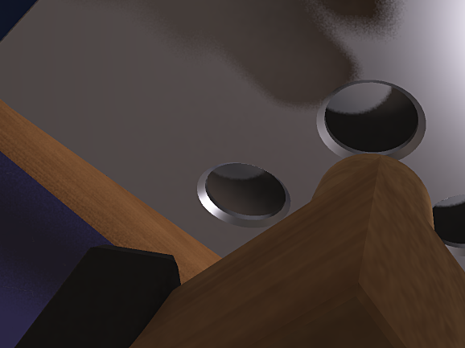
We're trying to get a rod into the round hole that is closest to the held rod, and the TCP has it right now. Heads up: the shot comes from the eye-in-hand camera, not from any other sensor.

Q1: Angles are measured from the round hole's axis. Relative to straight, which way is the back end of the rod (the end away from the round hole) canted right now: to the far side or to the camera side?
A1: Camera side

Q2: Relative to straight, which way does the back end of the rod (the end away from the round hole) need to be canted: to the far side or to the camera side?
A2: Far side

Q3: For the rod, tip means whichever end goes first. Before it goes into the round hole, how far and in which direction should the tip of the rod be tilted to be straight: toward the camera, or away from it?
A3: 21° toward the camera

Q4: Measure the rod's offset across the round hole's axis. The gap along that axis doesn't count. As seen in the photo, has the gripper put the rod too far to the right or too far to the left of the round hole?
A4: It has put it too far to the right.

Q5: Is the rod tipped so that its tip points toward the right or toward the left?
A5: Its tip points toward the right.

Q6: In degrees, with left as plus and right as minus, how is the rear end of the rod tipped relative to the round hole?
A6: +4°

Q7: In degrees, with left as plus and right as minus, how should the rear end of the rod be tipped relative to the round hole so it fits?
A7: -4°
